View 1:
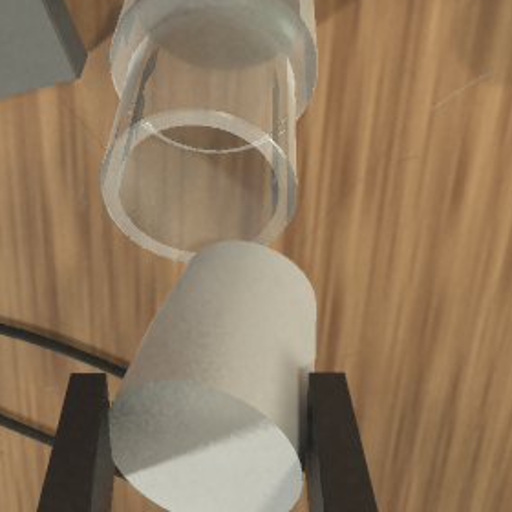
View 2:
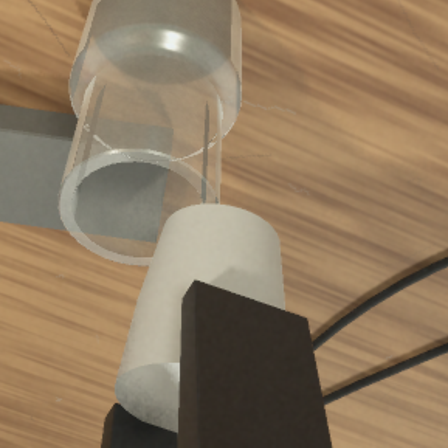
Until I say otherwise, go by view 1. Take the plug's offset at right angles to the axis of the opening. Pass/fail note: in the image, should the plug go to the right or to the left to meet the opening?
To the left
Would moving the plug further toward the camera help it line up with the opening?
Yes
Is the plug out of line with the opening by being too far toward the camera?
No
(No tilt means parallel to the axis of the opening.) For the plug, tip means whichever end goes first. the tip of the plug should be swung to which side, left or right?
left
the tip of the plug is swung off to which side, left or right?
right
